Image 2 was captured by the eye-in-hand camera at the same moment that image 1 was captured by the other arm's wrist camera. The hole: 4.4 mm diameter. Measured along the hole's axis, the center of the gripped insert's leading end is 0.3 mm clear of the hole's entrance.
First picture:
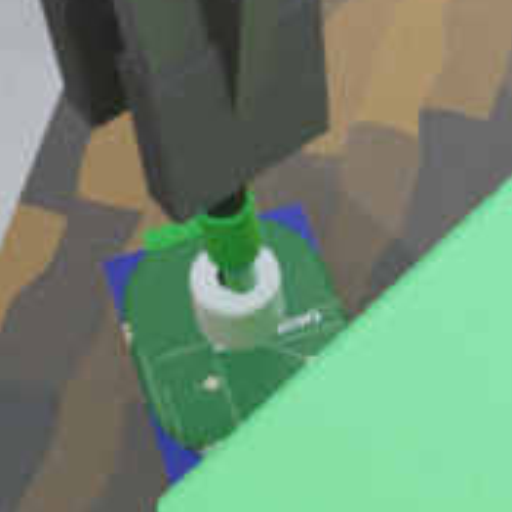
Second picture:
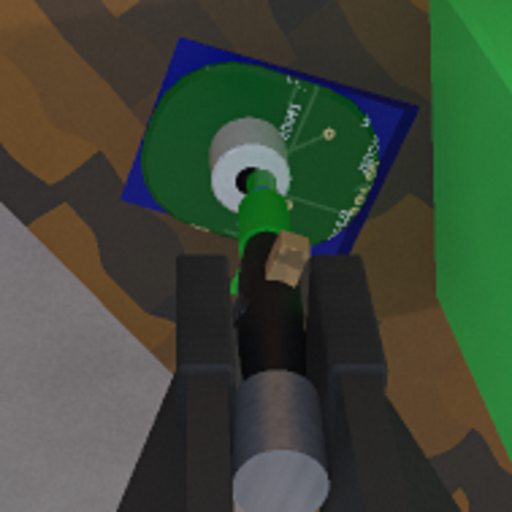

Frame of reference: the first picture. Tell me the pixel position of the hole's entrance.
(234, 275)

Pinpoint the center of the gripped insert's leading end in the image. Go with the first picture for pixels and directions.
(241, 281)

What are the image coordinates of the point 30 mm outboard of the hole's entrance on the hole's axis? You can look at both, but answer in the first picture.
(209, 128)

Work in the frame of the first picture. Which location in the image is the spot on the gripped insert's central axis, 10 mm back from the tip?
(231, 236)

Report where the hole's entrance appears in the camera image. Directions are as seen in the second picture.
(251, 181)

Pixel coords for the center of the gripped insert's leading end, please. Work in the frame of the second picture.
(261, 181)

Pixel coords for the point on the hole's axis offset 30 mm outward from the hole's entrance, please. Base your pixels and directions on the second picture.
(263, 297)

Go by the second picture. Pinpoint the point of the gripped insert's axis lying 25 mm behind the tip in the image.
(267, 280)

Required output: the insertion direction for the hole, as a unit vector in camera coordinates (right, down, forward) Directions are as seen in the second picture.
[0.00, -0.53, 0.85]

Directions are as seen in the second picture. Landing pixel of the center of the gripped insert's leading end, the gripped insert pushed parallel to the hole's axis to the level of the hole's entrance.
(261, 180)

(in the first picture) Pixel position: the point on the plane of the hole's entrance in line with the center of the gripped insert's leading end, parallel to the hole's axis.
(241, 282)

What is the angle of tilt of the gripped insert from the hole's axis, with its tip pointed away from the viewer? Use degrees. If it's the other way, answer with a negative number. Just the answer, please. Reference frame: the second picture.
-1

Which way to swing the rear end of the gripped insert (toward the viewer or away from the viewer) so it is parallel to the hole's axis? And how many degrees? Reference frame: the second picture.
toward, 1°

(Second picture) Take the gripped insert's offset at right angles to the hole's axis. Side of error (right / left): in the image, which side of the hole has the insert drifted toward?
Right

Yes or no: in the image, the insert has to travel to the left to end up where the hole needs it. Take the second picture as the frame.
Yes

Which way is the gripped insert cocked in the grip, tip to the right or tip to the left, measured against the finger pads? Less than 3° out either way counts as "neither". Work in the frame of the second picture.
neither

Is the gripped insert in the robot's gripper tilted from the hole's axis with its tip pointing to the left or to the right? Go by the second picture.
right
